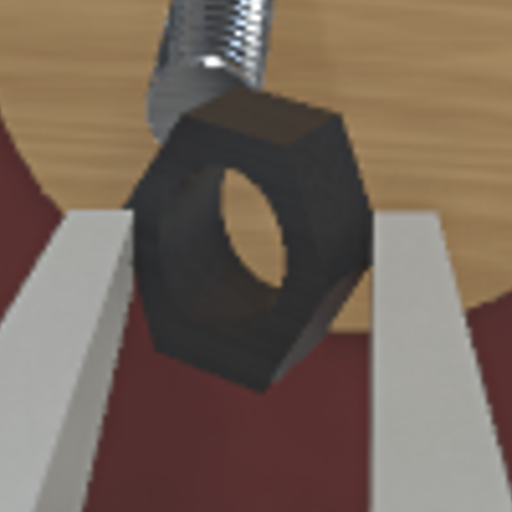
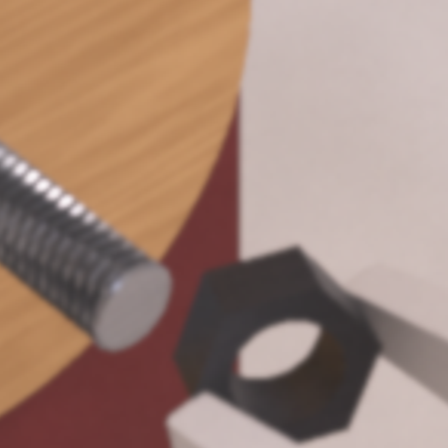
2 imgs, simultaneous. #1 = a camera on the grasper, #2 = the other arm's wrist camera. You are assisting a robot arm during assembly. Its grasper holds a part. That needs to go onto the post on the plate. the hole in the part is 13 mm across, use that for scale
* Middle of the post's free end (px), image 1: x=201, y=112
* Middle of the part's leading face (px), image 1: x=280, y=208
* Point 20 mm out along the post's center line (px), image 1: x=171, y=264
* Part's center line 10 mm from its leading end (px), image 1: x=221, y=248
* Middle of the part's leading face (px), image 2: x=265, y=328
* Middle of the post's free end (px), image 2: x=134, y=308
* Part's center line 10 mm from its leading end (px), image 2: x=287, y=373
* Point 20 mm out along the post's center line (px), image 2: x=256, y=404
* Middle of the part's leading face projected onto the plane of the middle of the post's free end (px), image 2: x=192, y=272
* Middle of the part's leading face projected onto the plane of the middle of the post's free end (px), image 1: x=289, y=121

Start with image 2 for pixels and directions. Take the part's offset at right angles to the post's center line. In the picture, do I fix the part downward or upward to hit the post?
Fix it downward in the picture.

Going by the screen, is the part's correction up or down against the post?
The correction is down on the screen.

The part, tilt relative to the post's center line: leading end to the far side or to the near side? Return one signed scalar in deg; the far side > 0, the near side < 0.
+30

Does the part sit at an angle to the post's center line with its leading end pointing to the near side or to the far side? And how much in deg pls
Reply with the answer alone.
30° to the far side

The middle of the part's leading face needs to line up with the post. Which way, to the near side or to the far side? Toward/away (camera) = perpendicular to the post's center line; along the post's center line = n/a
Near side

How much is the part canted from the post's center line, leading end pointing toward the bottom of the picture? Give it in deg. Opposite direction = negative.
-15

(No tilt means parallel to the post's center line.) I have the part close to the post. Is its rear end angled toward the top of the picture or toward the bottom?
Bottom

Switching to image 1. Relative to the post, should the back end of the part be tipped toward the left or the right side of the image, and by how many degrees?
Toward the right side, 29 degrees

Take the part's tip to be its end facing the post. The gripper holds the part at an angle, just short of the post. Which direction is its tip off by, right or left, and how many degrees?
Right, 29 degrees
